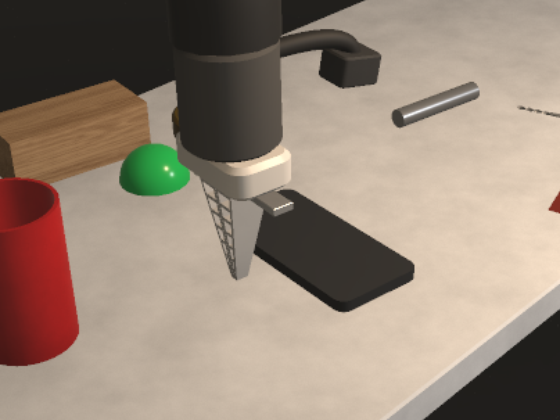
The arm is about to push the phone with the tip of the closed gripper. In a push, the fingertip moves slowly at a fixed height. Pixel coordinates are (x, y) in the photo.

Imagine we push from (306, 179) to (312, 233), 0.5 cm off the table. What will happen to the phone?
It slides, and turns counterclockwise by about 15° (seen from above).
